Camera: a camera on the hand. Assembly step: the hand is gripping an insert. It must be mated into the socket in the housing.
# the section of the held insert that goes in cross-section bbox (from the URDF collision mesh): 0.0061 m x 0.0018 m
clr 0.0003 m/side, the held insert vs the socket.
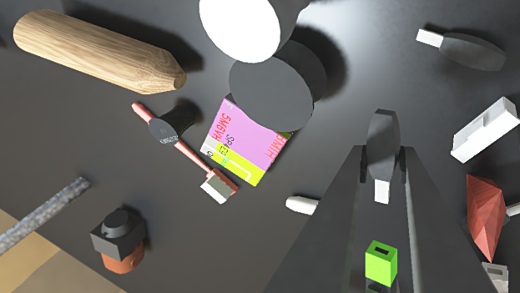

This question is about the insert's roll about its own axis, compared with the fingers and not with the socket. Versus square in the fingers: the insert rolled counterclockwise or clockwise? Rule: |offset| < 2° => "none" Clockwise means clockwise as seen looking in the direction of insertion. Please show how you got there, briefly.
Across its tip, its midline runs from [375, 199] to [388, 202]
Square in the fingers, that would run from [375, 201] to [388, 201]
So it's rolled about 17° clockwise
Final answer: clockwise
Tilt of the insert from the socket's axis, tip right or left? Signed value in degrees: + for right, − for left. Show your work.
Tip at [381, 201]
30 mm back along its center line: [383, 140]
If it were straight, that would be at [381, 140]
The difference has a component of 1.8 px right
At about 2.35 px/mm, that's 1.8 / 2.35 = 0.8 mm
Its rear end leans asin(0.8 / 30) = 2° that way, so its tip points left
Final answer: -2
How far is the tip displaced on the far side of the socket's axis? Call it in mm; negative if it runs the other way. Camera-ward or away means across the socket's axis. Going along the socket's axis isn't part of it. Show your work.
Tip at [381, 201], socket at [381, 250]
Gap along the axis ≈ 22.3 mm
Pushed straight in, it lands at [381, 242]
Its miss has a component of 7.9 px farther from the camera
Scale that way ≈ 1.75 px/mm
Offset = 7.9 / 1.75 = 4.5 mm
Final answer: +4.5
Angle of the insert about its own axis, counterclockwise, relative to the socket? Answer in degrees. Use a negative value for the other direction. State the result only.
+8
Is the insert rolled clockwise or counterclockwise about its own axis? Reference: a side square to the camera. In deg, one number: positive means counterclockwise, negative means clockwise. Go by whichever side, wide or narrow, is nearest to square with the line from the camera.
-17
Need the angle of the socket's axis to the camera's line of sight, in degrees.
46°
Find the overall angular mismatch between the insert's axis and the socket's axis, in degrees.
2°
